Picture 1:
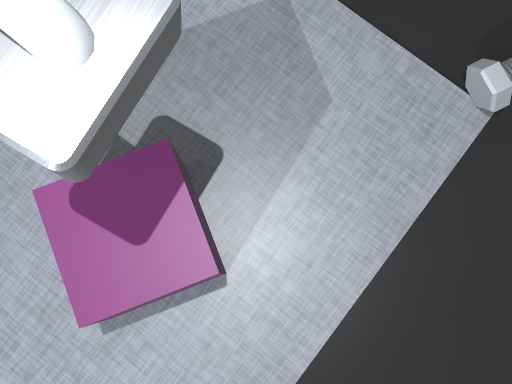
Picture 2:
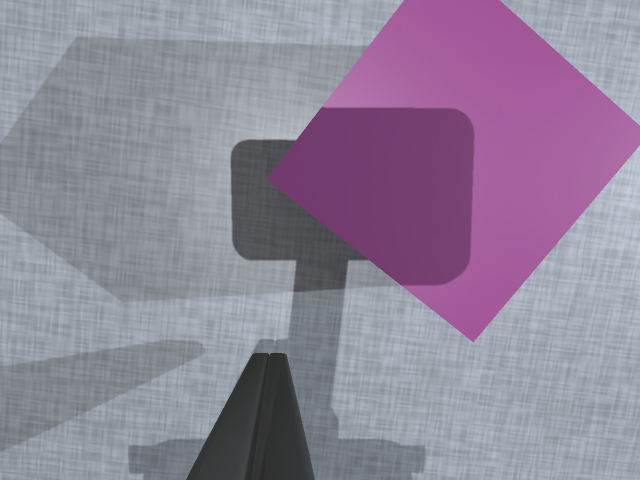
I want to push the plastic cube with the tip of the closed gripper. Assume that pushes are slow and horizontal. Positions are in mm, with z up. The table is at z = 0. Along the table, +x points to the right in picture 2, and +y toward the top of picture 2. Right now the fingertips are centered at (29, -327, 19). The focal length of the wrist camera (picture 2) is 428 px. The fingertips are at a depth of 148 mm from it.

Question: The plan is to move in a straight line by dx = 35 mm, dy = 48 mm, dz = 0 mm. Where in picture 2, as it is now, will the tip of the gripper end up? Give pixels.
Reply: (373, 219)

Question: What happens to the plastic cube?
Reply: It slides along with almost no turn.
